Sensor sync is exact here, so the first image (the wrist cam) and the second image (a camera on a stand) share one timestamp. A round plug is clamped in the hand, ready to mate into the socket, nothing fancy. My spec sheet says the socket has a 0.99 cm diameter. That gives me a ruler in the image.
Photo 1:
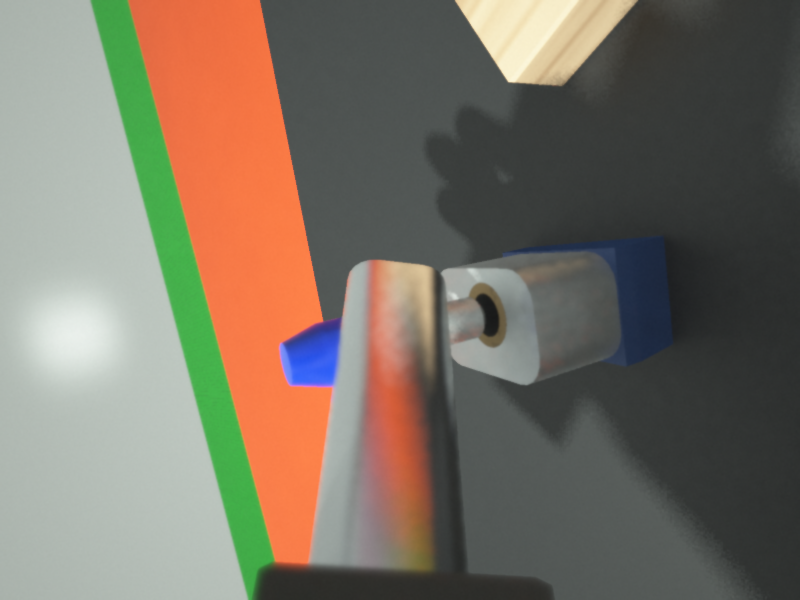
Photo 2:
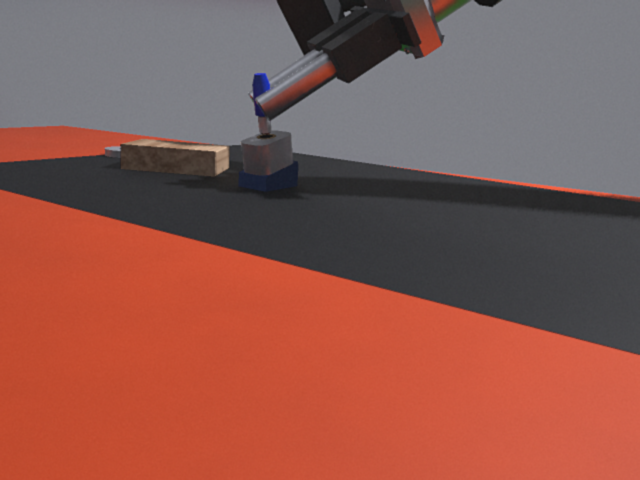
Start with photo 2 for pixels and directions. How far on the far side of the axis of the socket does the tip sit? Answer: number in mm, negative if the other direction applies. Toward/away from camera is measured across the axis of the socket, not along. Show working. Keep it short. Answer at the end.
Photo 2: tip at (265, 133), socket at (266, 136)
Photo 1: tip at (477, 316), socket at (486, 315)
Let g be the gap along the axis, d the offset away from photo 2's camera, and s the offset to the right in photo 2
s ≈ -0.3 mm
In photo 2 it looks 2.3 mm out along the axis: 0.97 g + 0.26 d = 2.3
In photo 1 it looks 2.0 mm out along the axis: 0.84 g - 0.48 d - 0.24 s = 2.0
Solving: g = 2.3 mm, d = 0.1 mm
=> +0.1
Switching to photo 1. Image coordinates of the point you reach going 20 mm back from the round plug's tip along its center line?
(394, 336)
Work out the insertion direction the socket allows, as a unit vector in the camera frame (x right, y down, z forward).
[0.89, -0.20, 0.42]
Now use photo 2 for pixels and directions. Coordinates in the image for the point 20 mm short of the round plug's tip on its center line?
(263, 105)
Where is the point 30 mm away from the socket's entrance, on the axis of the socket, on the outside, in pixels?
(262, 95)
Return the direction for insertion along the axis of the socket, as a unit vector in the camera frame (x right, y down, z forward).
[0.05, 0.90, 0.43]
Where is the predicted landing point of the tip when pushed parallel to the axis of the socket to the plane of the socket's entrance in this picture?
(265, 136)
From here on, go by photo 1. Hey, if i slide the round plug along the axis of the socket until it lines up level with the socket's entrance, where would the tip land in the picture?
(485, 314)
